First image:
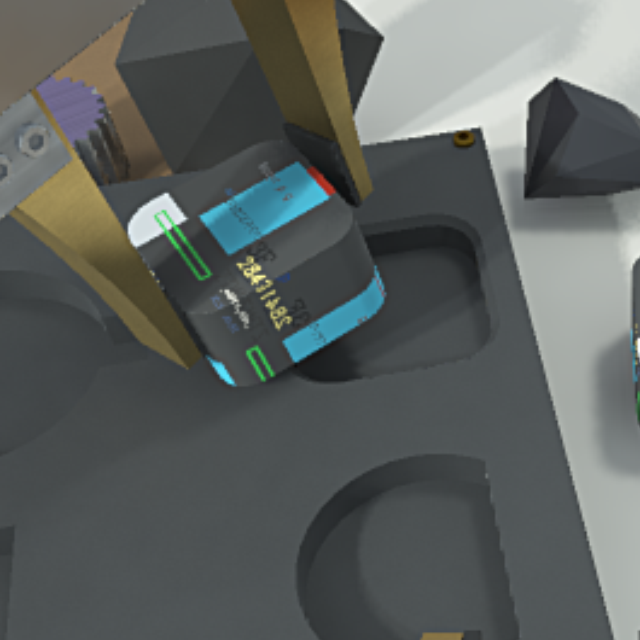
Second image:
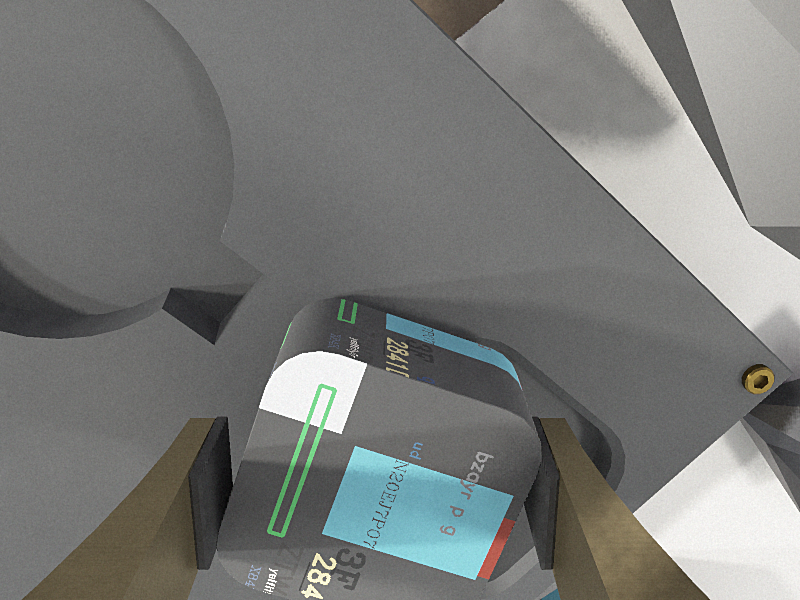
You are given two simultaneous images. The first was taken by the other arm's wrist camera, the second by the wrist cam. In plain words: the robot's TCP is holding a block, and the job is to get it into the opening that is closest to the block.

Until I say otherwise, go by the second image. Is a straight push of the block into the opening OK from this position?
Not yet. Swing the block's rear end 5 degrees right and 6 degrees away from the camera, pivoting on its leading end. Twist it 22 degrees clockwise, as seen from its rear end. Move the block 14.5 mm right and 19.5 mm away from the camera. Then slide it straight in.
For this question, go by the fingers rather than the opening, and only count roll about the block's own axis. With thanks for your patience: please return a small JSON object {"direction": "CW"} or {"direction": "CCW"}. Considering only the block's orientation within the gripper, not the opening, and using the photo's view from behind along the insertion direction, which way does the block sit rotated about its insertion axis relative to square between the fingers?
{"direction": "CW"}
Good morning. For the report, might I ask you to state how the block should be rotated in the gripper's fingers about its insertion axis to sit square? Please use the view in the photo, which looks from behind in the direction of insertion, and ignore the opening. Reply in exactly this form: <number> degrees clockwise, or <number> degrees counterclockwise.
20 degrees counterclockwise
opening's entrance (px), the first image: (384, 294)
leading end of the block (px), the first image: (278, 297)
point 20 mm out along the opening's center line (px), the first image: (370, 231)
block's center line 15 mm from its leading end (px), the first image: (254, 252)
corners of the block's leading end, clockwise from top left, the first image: (163, 293), (315, 206), (397, 301), (235, 398)
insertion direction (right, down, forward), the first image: [0.02, 0.60, 0.80]
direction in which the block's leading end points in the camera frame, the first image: [0.14, 0.57, 0.81]
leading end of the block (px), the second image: (379, 427)
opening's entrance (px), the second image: (471, 479)
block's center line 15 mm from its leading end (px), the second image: (377, 471)
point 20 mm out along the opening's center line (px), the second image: (492, 549)
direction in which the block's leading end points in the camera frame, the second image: [0.00, -0.32, 0.95]
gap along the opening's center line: 5.0 mm
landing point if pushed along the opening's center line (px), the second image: (377, 413)
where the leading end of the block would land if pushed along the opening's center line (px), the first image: (282, 312)
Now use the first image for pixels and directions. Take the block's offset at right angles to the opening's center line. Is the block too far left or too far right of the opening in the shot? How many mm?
Left, 24.2 mm
